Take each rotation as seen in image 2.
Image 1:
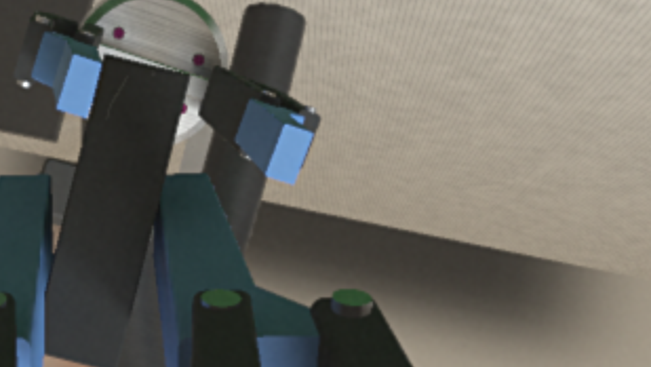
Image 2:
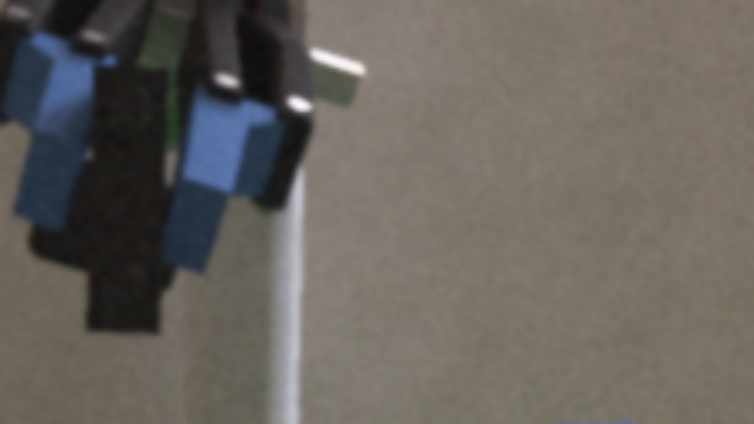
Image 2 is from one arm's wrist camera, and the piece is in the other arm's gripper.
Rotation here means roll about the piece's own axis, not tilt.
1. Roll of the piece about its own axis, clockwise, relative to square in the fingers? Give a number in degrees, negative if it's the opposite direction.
-14
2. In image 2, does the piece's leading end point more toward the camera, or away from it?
toward
